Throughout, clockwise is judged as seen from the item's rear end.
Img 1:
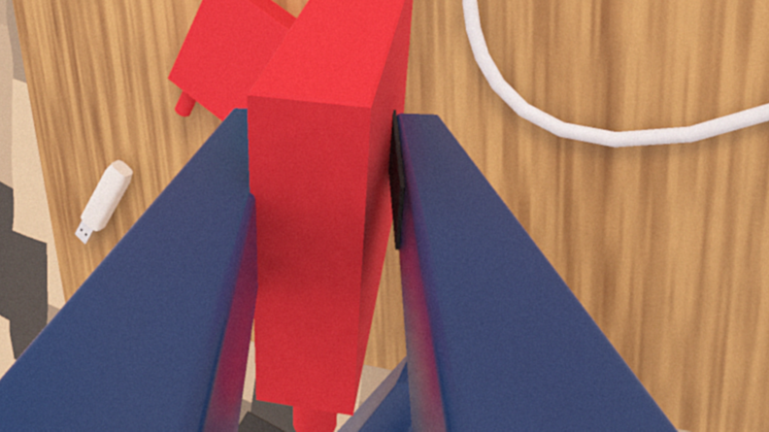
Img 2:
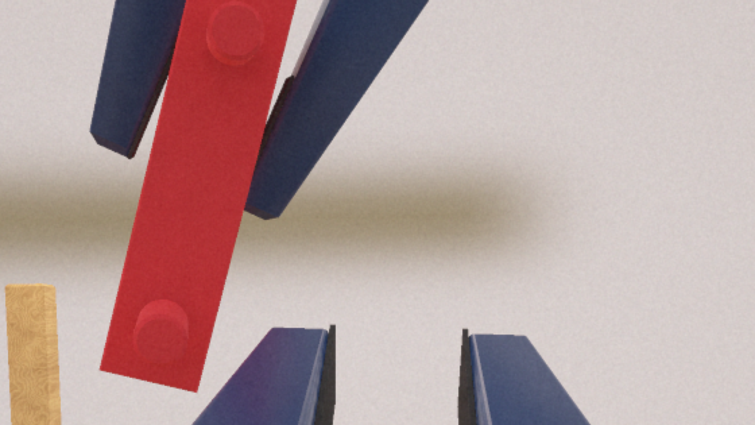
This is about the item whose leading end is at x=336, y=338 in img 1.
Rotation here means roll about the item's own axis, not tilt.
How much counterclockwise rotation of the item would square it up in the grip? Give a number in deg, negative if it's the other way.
9.2
